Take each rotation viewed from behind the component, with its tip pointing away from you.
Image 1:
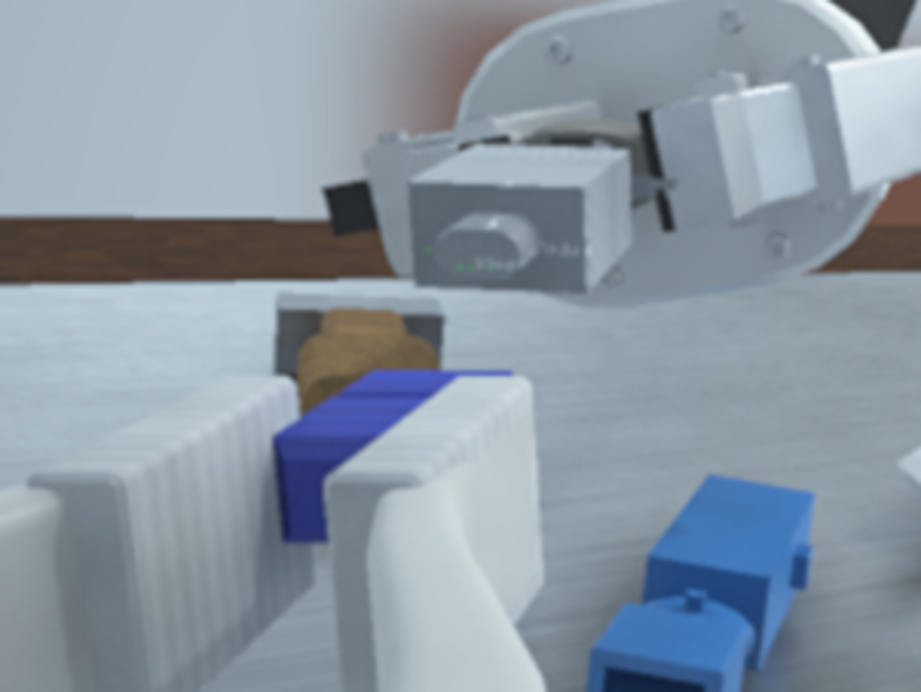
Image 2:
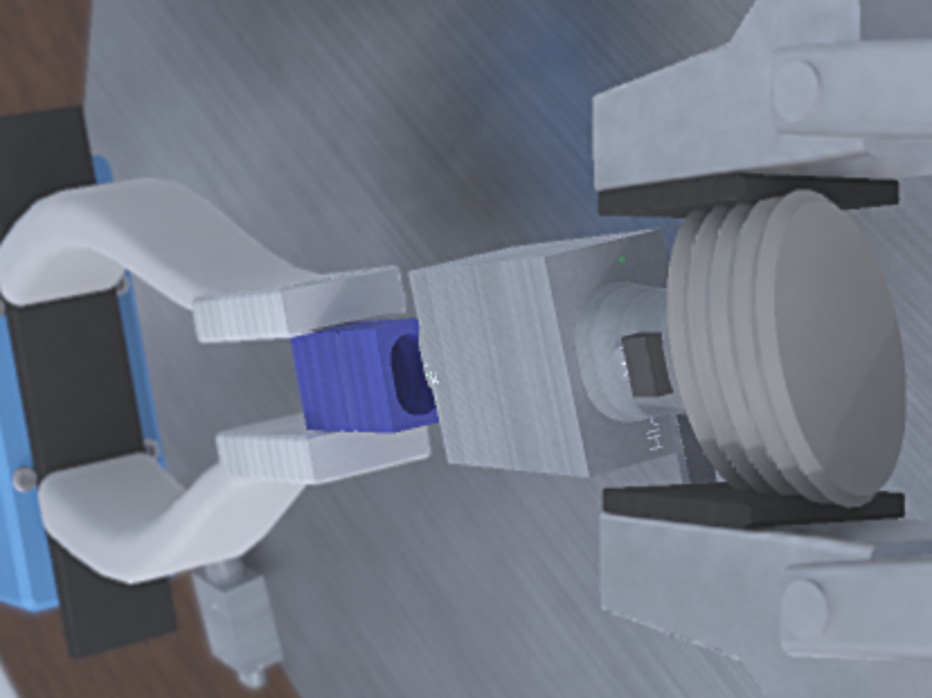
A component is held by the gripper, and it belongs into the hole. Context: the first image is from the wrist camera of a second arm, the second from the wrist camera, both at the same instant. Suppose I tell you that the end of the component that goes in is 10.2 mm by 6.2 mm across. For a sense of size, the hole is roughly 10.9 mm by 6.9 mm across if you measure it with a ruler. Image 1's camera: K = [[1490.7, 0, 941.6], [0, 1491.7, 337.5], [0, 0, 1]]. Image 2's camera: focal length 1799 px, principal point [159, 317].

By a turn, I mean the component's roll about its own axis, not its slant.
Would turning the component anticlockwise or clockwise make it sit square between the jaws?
clockwise
